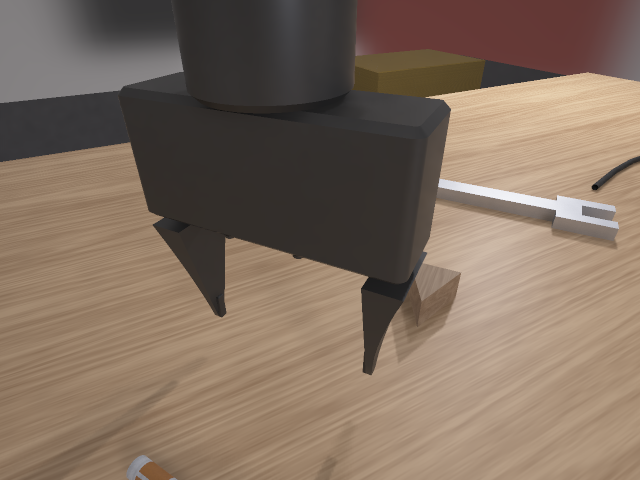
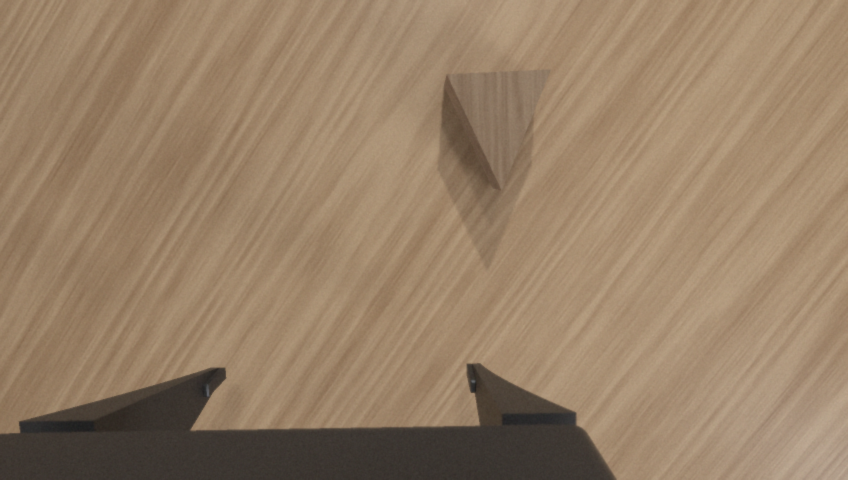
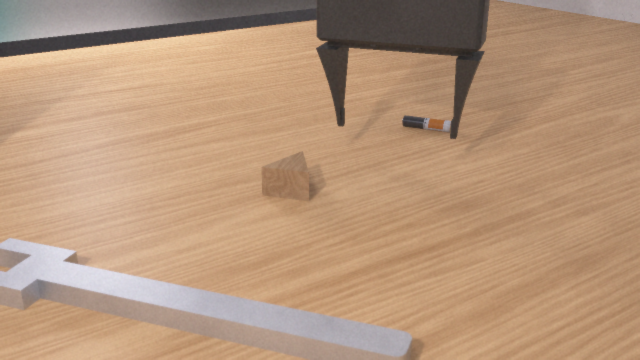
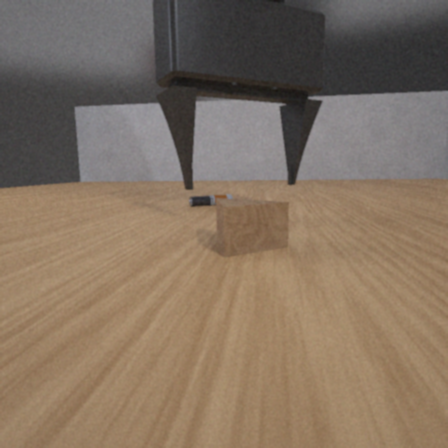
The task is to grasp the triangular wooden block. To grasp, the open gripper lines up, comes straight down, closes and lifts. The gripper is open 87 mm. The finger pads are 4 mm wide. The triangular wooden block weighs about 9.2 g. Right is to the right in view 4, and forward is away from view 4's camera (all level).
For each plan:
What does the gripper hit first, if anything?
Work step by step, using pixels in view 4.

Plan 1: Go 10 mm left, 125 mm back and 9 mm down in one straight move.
Path of the gripper's tip: (244, 187) to (237, 224)
Height above the table: 23 mm to 14 mm
Nothing is in the way.
Answer: Nothing
